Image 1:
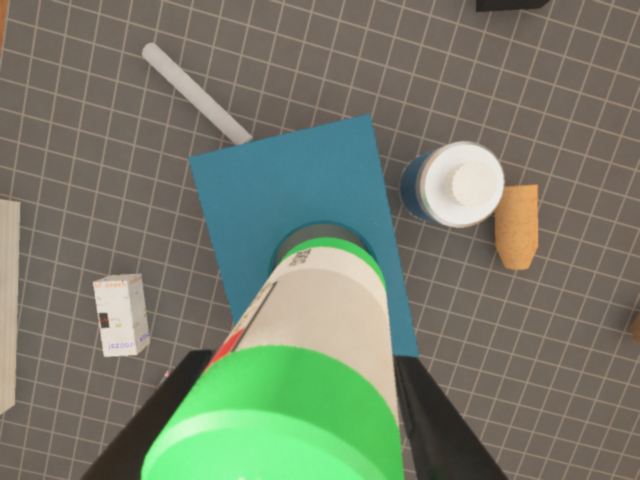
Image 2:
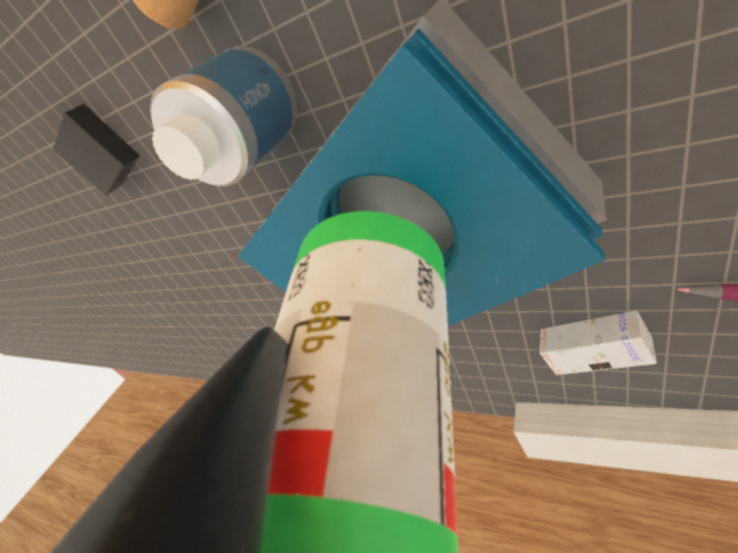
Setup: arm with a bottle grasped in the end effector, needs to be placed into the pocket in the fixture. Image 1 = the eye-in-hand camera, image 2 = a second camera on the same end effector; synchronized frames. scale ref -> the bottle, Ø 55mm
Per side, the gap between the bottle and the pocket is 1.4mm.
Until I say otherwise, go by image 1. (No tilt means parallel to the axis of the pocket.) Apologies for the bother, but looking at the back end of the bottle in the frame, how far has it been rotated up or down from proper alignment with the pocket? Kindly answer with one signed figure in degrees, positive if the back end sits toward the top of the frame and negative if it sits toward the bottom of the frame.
-10°
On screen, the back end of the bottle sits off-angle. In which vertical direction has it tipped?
Down
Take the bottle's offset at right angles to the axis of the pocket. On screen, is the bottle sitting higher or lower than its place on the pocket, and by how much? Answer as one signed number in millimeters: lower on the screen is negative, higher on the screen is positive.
-2 mm
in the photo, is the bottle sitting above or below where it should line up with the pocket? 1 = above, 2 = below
2
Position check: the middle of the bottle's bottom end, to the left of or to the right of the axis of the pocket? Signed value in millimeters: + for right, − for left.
+2
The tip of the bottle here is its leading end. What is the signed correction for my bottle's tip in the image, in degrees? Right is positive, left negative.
-10°
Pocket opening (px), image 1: (323, 276)
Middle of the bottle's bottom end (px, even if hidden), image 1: (329, 289)
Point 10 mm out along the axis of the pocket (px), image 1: (324, 280)
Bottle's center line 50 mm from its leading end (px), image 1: (312, 350)
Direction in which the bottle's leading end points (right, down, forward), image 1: [0.16, -0.30, 0.94]
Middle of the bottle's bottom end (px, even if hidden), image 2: (370, 265)
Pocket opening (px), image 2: (385, 239)
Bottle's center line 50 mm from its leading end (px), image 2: (355, 385)
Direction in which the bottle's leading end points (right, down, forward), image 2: [0.11, -0.74, 0.67]
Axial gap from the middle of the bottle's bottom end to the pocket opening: 19 mm
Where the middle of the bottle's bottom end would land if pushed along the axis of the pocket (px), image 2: (386, 234)
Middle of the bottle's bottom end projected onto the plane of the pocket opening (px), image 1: (327, 279)
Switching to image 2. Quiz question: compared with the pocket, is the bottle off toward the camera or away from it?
Toward it
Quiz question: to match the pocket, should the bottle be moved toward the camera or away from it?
Away from it
